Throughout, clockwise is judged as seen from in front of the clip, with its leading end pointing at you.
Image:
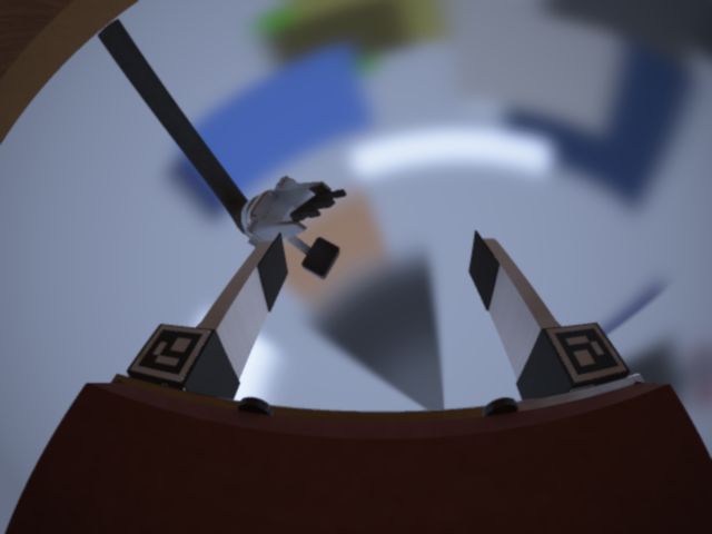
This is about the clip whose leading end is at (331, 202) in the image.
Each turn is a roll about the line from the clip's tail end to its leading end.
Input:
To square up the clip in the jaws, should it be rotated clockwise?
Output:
No

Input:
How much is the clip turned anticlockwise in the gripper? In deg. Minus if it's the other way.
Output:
-19

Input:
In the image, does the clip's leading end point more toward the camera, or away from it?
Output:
Toward
